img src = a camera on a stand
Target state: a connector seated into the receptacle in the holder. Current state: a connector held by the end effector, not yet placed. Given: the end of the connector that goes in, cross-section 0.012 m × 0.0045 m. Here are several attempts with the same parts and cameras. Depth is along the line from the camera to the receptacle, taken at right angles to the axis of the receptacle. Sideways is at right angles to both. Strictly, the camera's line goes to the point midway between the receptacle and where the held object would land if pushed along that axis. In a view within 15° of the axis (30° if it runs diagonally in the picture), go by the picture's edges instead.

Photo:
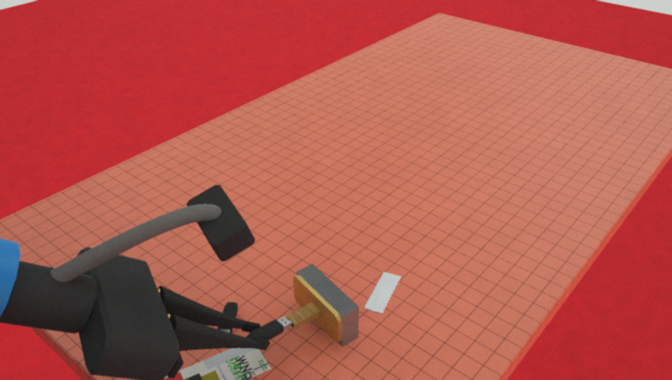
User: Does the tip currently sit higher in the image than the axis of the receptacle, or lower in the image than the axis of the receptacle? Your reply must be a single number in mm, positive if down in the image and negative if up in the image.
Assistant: -3.1
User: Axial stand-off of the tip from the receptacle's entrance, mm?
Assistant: 1.3 mm

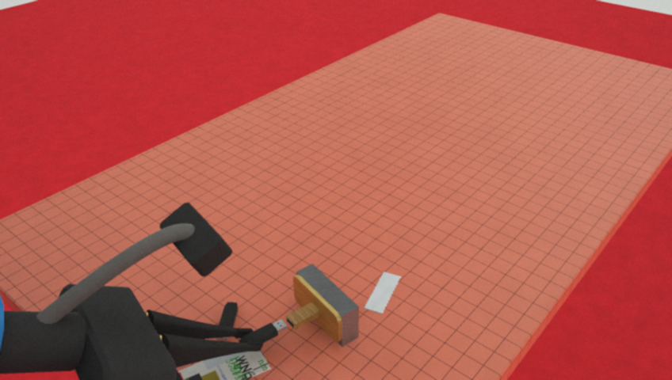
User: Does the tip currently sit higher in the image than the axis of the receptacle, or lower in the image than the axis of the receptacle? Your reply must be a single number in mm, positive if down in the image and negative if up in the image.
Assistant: -2.0
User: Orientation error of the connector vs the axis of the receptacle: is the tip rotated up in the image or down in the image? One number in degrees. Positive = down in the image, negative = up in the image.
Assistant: +1.2
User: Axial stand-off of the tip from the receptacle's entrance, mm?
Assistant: 2.8 mm

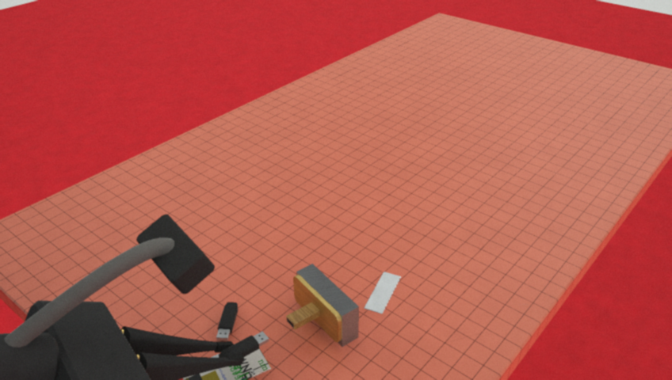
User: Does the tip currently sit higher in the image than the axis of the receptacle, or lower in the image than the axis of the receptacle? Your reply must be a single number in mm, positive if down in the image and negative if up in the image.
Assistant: 0.0
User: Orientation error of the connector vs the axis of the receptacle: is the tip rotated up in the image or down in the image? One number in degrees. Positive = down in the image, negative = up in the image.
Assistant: 0.0
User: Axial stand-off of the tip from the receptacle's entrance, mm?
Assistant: 29.2 mm

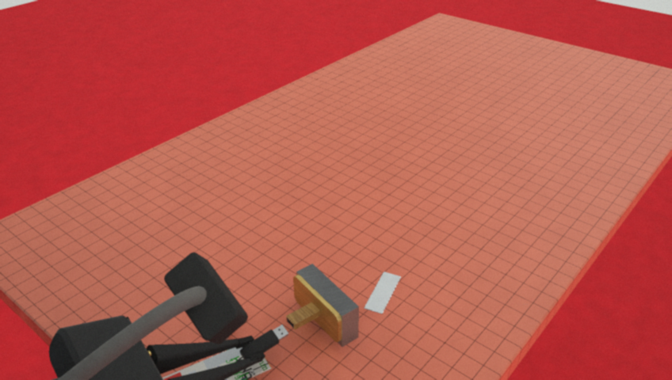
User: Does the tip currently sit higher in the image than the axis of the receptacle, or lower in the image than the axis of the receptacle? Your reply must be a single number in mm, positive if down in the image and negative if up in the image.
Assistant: +3.7
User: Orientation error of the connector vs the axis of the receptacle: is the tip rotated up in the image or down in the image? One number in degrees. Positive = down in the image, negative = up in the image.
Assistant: -3.2
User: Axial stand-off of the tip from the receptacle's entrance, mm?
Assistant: 8.9 mm

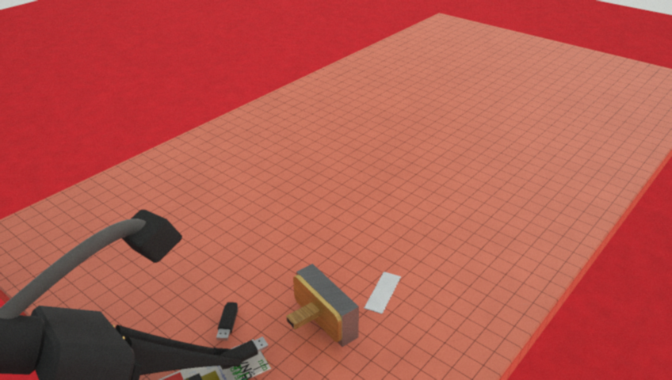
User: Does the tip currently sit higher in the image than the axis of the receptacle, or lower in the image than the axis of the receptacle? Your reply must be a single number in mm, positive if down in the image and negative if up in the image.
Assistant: +4.8
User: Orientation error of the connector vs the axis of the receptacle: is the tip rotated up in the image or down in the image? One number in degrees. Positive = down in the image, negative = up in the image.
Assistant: +3.2
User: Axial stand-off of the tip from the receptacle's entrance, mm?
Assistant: 30.2 mm

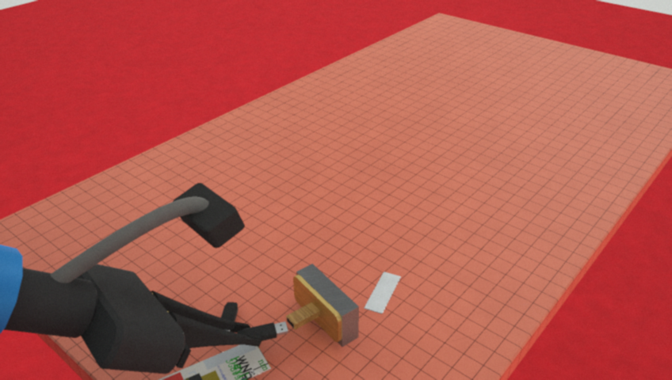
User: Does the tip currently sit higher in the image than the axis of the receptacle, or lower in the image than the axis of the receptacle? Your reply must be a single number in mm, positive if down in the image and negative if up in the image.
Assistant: +2.3
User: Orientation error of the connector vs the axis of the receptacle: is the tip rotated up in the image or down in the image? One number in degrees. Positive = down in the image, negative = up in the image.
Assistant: +15.7
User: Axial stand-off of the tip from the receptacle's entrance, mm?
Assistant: 5.2 mm

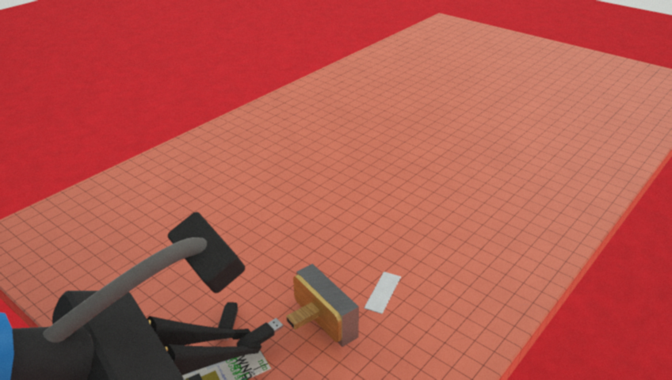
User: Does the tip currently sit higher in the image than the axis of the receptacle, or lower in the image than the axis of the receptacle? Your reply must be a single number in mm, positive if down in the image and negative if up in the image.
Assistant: -5.5
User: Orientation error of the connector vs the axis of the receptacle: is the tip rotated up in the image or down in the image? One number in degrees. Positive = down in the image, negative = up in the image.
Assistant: -4.3
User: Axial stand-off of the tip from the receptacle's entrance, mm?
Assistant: 6.0 mm

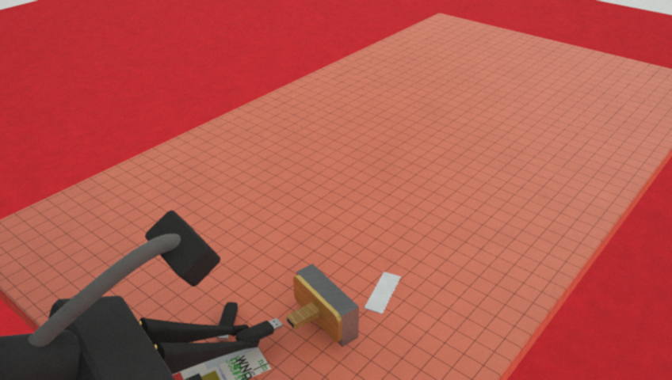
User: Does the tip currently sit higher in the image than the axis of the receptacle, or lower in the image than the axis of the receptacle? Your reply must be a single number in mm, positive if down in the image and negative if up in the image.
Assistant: -5.4
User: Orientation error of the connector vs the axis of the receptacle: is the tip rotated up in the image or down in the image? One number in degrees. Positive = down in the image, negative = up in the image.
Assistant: +4.4
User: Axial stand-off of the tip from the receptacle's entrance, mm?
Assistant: 3.9 mm
